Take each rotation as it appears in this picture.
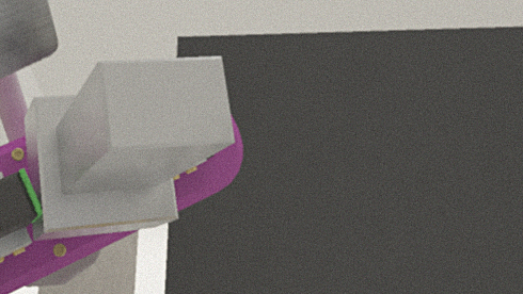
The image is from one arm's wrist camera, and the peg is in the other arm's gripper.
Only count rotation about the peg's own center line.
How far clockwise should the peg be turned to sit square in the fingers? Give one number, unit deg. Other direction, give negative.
-19
